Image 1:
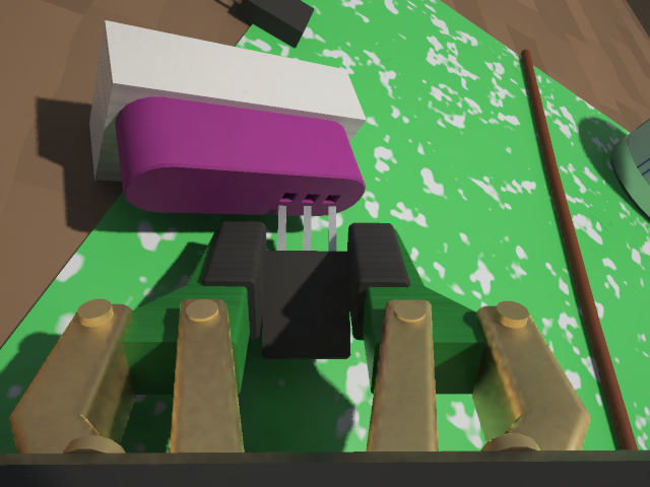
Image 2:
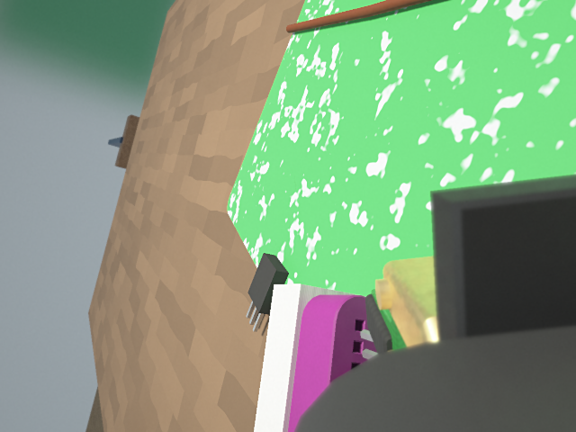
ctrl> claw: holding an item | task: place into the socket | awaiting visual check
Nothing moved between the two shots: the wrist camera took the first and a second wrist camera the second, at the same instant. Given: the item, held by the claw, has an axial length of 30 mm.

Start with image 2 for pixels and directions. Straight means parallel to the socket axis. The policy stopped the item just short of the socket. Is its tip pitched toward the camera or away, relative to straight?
Its tip is pitched toward the camera.
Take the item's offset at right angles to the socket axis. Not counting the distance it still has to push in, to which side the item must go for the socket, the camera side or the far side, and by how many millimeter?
To the camera side, 1 mm.
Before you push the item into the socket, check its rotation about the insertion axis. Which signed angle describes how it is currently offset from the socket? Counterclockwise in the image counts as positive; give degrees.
+27°
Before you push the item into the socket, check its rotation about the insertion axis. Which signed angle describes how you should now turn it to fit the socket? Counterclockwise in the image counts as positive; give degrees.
-27°
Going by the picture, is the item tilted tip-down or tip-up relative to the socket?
tip-up
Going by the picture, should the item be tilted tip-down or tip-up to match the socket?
tip-down
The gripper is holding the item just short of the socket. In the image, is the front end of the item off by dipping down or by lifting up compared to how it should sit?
up
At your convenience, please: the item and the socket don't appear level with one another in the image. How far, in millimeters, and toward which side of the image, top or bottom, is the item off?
Toward the bottom, 1 mm
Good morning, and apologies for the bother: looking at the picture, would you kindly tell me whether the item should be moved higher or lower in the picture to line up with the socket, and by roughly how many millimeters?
Higher, by 1 mm
